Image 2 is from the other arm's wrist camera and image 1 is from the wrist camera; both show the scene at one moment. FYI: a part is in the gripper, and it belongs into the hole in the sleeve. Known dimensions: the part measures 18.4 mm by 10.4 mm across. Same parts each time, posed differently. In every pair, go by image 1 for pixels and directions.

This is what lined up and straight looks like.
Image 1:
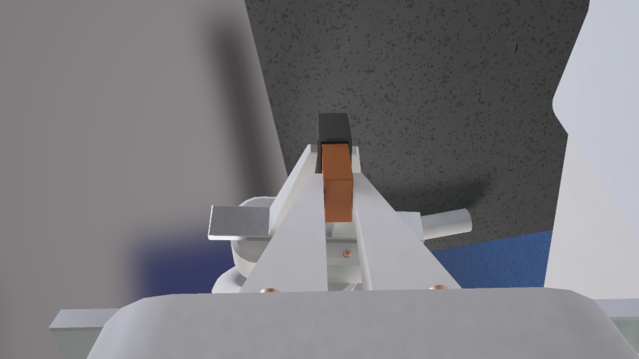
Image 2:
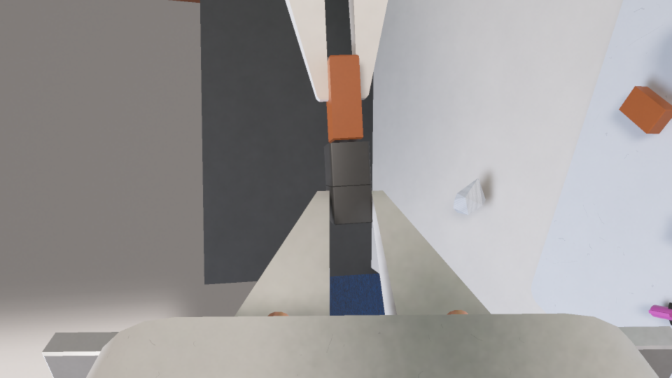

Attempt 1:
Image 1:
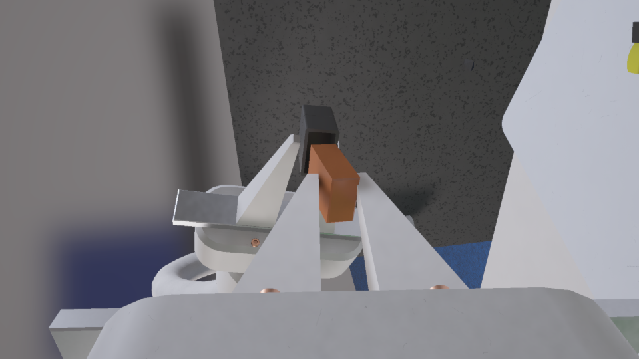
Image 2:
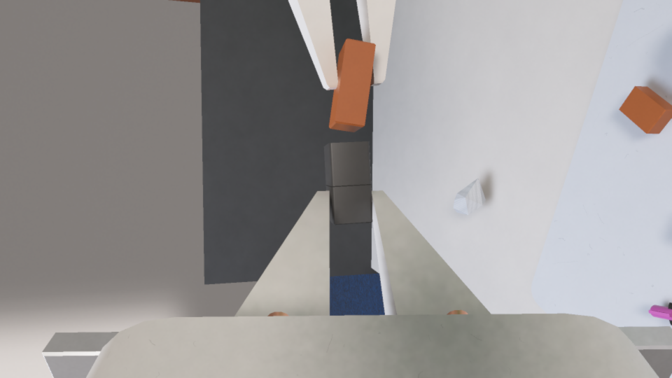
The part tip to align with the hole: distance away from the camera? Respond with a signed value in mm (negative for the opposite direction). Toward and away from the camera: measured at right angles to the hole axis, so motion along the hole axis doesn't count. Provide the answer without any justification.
-2

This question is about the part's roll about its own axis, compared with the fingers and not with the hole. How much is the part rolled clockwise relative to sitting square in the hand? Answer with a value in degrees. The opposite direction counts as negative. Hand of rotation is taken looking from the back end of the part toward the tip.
7

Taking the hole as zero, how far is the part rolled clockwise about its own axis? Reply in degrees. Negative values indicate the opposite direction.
-1

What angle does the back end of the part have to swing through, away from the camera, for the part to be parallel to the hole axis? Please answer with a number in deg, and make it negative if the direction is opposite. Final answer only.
-2
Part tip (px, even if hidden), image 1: (320, 164)
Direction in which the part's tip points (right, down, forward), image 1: [-0.28, -0.49, 0.83]
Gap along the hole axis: 6 mm

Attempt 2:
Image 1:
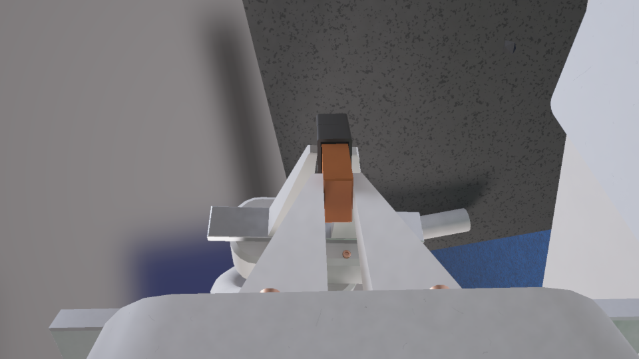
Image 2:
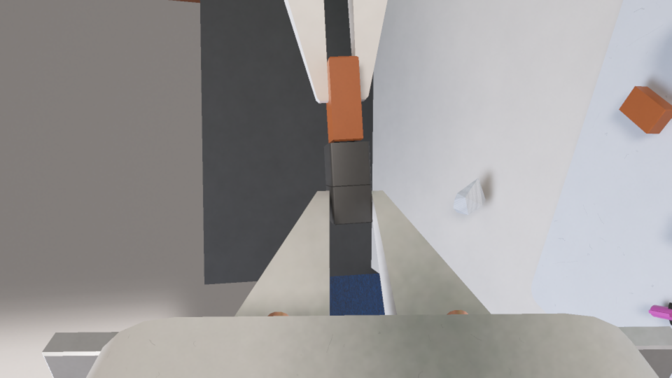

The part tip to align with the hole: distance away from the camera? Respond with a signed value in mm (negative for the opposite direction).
0

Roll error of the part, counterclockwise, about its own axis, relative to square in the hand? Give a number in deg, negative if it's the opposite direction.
0

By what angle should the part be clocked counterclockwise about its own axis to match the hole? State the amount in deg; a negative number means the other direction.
0

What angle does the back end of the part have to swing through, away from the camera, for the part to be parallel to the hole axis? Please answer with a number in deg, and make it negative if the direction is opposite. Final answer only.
0
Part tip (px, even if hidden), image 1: (334, 163)
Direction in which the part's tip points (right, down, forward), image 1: [-0.01, -0.50, 0.87]
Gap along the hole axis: 1 mm

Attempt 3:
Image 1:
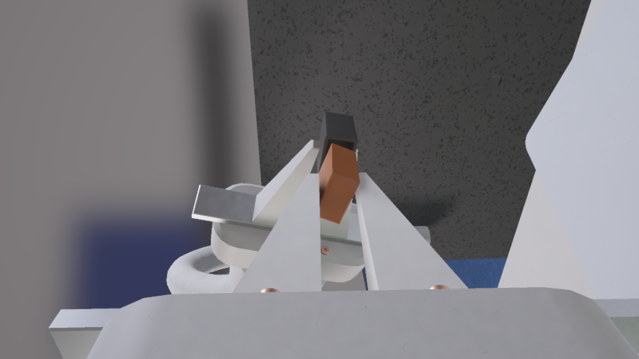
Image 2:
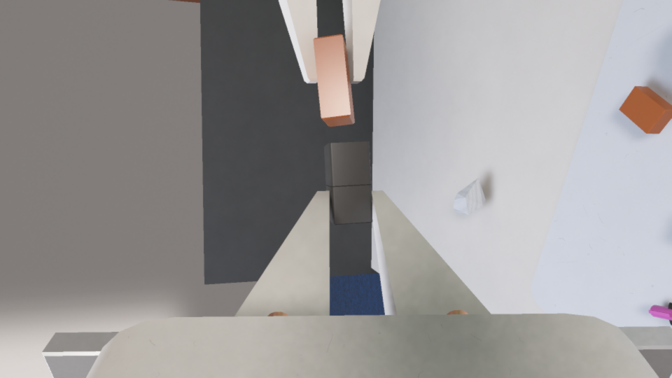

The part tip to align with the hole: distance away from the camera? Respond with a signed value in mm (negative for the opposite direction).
2

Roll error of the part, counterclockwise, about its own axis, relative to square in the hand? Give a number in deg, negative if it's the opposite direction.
-23

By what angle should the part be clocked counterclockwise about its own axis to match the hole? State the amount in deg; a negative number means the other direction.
13

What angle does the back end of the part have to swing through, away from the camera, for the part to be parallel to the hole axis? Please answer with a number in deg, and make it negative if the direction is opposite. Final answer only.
4
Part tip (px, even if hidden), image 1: (335, 166)
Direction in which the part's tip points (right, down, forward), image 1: [0.02, -0.44, 0.90]
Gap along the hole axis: 8 mm
